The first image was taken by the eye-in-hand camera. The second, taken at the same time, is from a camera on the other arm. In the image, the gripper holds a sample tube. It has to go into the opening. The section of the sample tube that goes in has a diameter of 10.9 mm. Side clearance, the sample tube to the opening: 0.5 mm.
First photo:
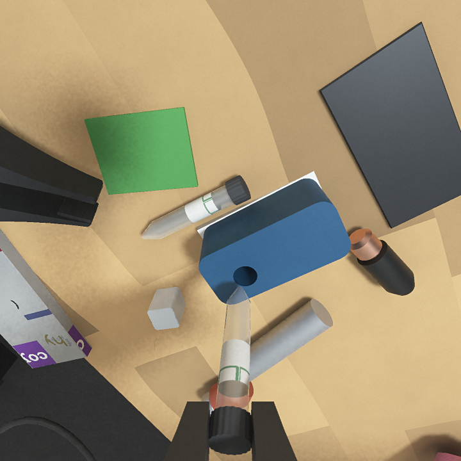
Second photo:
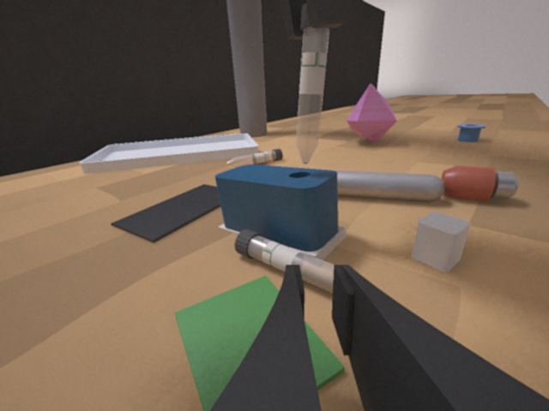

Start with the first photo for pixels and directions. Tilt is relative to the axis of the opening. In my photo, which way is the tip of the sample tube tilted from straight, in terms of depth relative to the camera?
Toward the camera

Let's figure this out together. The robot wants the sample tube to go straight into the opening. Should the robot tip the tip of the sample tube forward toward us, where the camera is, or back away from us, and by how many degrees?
Back away from us, 7 degrees.

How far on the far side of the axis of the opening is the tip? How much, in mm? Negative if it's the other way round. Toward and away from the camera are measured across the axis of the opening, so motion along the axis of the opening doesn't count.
2.3

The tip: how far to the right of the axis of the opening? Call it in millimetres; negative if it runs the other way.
-2.9

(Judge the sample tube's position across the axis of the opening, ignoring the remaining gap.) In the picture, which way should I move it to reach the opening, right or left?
right
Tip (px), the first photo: (240, 288)
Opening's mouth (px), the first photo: (245, 276)
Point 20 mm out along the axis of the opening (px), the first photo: (247, 303)
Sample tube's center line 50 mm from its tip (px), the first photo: (233, 390)
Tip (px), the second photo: (305, 163)
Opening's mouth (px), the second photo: (299, 174)
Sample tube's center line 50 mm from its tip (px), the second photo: (314, 52)
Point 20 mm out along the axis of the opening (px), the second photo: (296, 136)
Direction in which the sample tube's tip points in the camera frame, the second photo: [-0.04, 0.92, 0.39]
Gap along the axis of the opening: 6.3 mm
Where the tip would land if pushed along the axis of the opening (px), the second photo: (306, 174)
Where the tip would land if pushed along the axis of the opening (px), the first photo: (239, 280)
